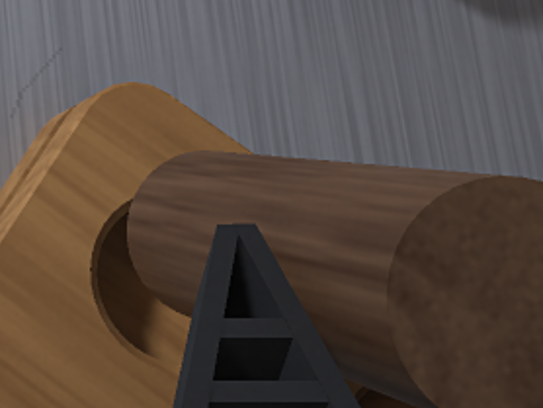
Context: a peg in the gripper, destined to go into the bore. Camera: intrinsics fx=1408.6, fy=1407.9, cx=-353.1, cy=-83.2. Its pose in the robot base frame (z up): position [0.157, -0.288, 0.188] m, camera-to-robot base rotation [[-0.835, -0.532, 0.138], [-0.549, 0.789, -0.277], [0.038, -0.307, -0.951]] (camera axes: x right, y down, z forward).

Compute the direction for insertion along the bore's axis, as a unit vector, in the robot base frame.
[0.00, 0.00, -1.00]

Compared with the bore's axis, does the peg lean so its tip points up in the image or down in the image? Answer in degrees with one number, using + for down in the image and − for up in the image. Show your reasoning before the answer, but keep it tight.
Tip at [210, 235]
50 mm back along its center line: [485, 299]
If it were straight, that would be at [494, 172]
The difference has a component of 125.0 px down in the image
At about 14.64 px/mm, that's 125.0 / 14.64 = 8.5 mm
Its rear end leans asin(8.5 / 50) = 10° that way, so its tip points up in the image
Answer: -10

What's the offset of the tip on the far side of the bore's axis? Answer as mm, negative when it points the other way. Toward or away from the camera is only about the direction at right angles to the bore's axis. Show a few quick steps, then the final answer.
Tip at [210, 235], bore at [179, 280]
Gap along the axis ≈ 17.5 mm
Pushed straight in, it lands at [148, 248]
Its miss has a component of 21.2 px towards the camera
Scale that way ≈ 8.15 px/mm
Offset = 21.2 / 8.15 = 2.6 mm
Answer: -2.6

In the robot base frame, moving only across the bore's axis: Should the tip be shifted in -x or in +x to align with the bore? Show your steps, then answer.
Move down in the image ≈ 4.2 mm, along [-0.69, 0.73, 0.00]
Move away from the camera ≈ 2.6 mm, along [-0.73, -0.69, 0.00]
x: 4.2 × -0.69 + 2.6 × -0.73 = -4.8 mm
Answer: -x

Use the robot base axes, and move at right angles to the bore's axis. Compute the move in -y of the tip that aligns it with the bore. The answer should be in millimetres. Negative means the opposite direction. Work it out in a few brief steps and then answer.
Move down in the image ≈ 4.2 mm, along [-0.69, 0.73, 0.00]
Move away from the camera ≈ 2.6 mm, along [-0.73, -0.69, 0.00]
y: 4.2 × 0.73 + 2.6 × -0.69 = 1.3 mm
Answer: -1.3

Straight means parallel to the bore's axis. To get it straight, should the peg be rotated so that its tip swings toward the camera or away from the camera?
Toward the camera

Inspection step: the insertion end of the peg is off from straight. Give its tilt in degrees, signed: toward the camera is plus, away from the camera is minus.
-4°
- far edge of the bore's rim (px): [254, 266]
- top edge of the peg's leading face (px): [191, 151]
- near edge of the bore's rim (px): [103, 294]
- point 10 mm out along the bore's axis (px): [215, 274]
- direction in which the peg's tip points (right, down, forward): [0.00, 0.13, 0.99]
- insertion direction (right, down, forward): [-0.04, 0.31, 0.95]
